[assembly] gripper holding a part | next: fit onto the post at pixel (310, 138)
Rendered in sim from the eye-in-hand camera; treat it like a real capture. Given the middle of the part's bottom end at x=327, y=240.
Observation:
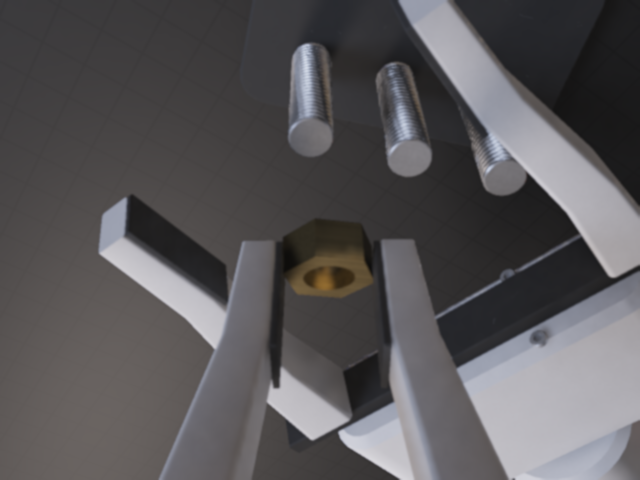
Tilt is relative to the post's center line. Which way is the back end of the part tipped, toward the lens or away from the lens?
Away from the lens

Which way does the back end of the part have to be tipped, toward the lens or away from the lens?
Toward the lens

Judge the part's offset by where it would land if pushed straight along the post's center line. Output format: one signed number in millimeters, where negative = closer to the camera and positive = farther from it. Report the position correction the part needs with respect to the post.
-13

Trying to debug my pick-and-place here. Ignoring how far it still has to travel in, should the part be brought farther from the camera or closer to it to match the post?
Closer

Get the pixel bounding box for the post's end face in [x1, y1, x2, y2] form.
[288, 118, 333, 157]

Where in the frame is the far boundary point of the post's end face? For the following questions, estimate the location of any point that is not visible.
x=311, y=157

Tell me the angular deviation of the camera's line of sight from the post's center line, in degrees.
31°

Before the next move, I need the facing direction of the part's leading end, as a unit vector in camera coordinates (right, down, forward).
[-0.03, -0.86, 0.50]

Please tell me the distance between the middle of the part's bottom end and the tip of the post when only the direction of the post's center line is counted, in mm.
25 mm

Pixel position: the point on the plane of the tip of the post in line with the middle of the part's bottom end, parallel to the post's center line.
x=326, y=181

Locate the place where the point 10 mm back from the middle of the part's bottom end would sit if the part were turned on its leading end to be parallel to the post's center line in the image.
x=328, y=268
